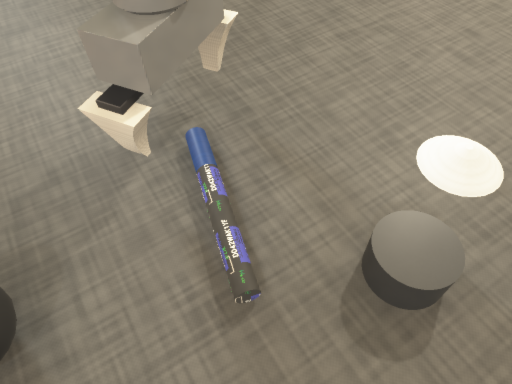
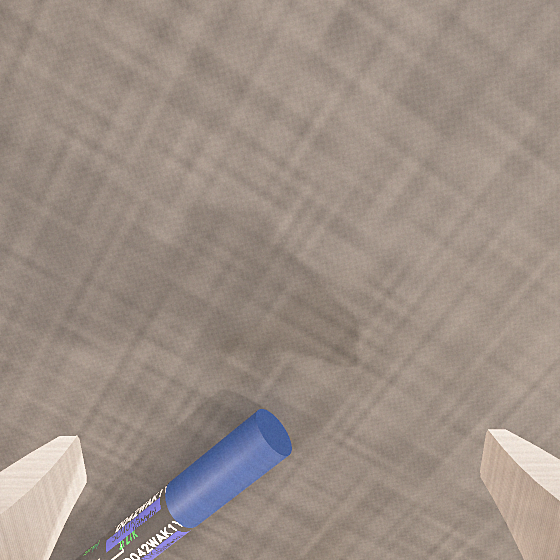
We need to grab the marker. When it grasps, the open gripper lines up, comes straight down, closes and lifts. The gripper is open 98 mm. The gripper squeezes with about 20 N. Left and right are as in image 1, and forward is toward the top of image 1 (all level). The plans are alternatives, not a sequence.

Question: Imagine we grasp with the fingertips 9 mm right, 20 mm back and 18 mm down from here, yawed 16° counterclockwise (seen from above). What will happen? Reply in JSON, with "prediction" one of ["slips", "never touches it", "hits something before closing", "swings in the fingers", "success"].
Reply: {"prediction": "slips"}

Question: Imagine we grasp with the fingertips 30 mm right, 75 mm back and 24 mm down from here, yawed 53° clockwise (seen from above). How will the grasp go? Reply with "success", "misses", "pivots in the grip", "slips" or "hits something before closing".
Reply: success

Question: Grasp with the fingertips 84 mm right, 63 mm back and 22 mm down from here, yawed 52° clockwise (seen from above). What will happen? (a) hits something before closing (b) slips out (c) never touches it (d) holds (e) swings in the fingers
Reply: a

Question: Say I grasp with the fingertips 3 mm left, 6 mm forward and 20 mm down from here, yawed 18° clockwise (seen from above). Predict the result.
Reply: The fingers miss it, and close on air.

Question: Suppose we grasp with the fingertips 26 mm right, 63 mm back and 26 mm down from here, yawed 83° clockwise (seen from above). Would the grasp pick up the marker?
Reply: Yes

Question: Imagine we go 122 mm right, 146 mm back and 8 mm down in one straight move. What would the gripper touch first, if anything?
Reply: The plastic cylinder

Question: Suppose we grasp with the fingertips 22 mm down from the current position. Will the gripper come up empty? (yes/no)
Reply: yes

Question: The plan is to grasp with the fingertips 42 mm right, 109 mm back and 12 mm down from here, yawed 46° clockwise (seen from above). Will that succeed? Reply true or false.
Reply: false

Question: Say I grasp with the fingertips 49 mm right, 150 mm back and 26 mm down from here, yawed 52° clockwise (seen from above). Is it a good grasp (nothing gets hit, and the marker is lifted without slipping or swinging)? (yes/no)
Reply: no

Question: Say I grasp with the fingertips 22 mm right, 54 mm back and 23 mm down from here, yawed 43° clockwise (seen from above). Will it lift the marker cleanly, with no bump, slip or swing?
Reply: Yes.

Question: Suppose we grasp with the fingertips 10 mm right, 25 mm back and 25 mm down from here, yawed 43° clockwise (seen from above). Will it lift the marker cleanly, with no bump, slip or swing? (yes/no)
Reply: yes
